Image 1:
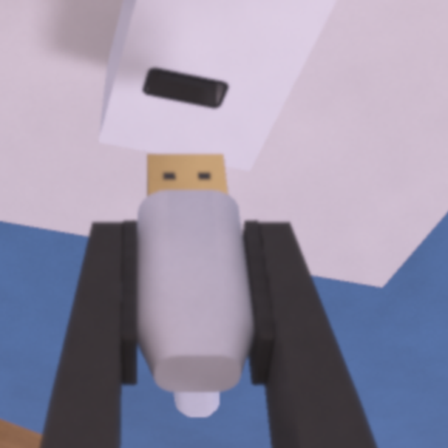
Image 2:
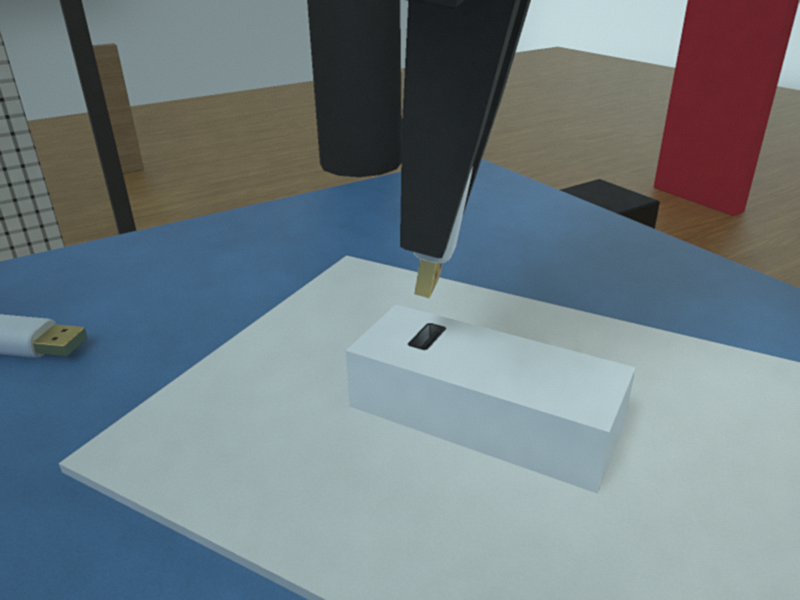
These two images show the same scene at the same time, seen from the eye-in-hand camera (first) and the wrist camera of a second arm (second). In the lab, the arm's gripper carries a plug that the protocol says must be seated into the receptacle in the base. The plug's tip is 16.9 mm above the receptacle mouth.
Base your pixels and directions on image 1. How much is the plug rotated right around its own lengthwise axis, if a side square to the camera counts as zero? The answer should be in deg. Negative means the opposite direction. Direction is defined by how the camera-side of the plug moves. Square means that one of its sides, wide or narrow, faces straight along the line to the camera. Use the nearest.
+5
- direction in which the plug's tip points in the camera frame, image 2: [-0.13, 0.81, 0.58]

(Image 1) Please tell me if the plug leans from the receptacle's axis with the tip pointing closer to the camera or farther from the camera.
farther

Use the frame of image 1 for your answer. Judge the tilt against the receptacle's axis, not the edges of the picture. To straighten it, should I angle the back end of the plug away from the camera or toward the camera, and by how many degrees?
Away from the camera, 10 degrees
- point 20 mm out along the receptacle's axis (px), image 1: x=182, y=178
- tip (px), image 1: x=184, y=163
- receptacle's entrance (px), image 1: x=185, y=88

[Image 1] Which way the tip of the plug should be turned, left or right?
It should be turned to the right.

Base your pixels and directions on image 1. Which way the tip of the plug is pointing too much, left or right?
It points too much to the left.
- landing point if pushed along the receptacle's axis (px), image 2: x=427, y=336
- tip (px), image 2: x=427, y=285

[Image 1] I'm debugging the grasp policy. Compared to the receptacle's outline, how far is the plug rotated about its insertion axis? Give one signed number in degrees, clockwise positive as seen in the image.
-13°

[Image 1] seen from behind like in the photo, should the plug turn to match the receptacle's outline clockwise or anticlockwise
clockwise
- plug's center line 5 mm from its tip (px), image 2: x=430, y=270
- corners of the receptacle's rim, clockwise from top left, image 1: x=152, y=69, x=225, y=84, x=216, y=106, x=145, y=91
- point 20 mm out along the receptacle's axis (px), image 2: x=427, y=275
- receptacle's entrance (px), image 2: x=427, y=336
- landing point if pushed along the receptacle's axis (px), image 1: x=187, y=88
